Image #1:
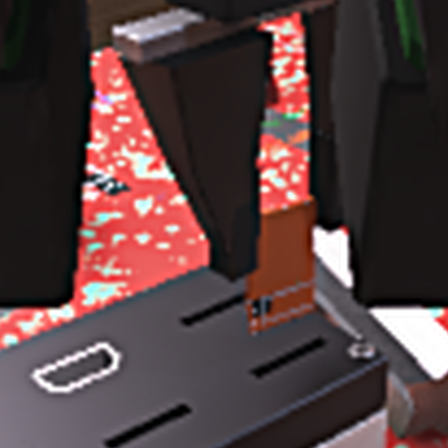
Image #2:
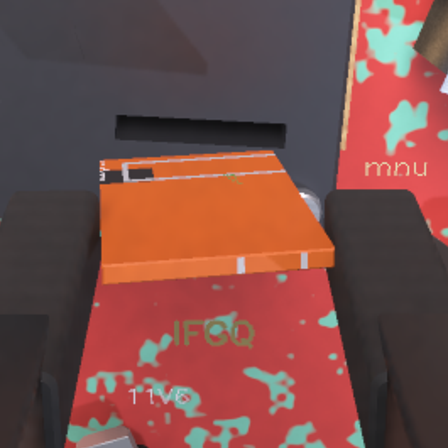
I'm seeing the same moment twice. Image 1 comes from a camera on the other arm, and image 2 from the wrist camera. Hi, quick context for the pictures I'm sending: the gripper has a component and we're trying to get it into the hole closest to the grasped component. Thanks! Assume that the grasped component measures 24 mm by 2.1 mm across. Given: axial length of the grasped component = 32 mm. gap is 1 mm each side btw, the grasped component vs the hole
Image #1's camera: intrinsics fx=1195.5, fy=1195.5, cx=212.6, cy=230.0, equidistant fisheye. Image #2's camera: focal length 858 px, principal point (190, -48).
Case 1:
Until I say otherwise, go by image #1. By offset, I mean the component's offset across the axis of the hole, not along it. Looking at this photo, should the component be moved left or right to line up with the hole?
It should be moved right.

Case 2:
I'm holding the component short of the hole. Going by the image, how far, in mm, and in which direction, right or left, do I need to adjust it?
2.4 mm, right

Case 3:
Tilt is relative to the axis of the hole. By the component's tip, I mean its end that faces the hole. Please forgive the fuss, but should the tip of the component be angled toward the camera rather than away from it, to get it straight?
No

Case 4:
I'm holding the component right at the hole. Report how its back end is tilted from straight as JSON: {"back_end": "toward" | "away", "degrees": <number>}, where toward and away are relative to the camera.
{"back_end": "away", "degrees": 12}

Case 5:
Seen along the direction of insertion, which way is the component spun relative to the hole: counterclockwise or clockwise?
It's spun counterclockwise.

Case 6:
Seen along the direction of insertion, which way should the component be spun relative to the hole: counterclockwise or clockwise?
It should be spun clockwise.

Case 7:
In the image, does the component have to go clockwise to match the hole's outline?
Yes.

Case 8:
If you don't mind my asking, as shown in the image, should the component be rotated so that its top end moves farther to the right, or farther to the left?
Its top end should move 2° farther to the right.
